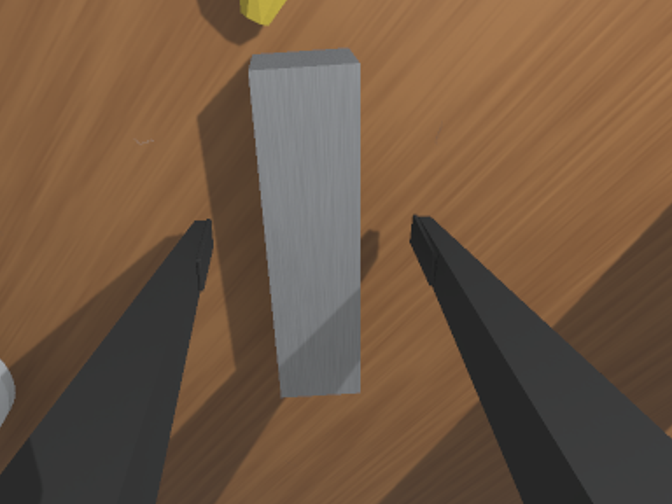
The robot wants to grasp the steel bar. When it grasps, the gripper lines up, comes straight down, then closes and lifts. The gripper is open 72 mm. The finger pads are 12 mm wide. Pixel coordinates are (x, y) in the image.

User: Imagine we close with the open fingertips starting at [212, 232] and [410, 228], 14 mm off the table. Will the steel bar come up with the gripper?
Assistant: Yes.
